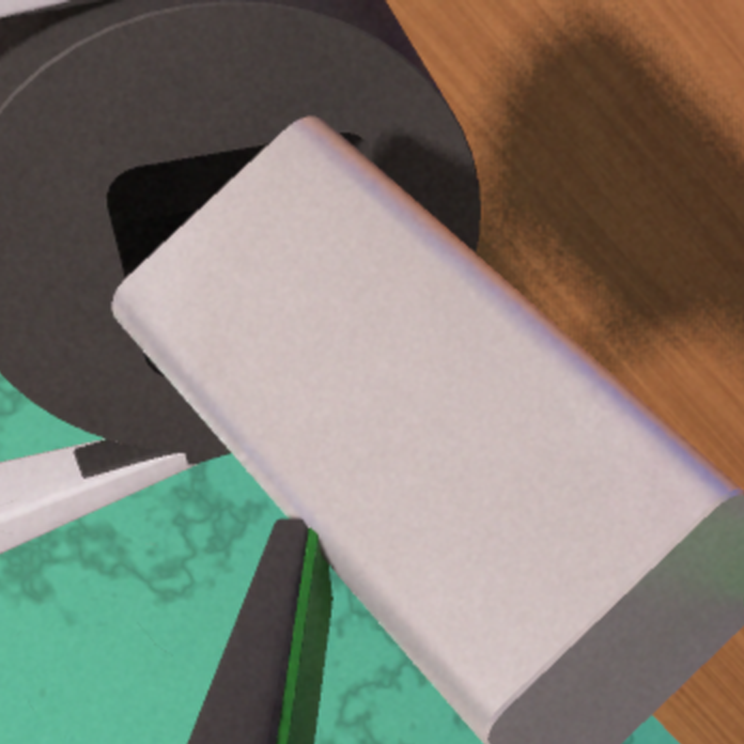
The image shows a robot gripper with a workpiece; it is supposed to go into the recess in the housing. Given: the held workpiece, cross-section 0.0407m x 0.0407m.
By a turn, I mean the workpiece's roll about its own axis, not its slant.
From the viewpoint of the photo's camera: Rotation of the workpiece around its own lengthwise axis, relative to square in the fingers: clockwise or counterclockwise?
counterclockwise
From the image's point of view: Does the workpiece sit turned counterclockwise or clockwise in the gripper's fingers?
counterclockwise
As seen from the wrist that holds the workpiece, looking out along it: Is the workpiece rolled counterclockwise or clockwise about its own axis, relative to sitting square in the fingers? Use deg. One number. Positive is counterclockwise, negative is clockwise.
22
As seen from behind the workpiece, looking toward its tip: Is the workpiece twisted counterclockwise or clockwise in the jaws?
counterclockwise
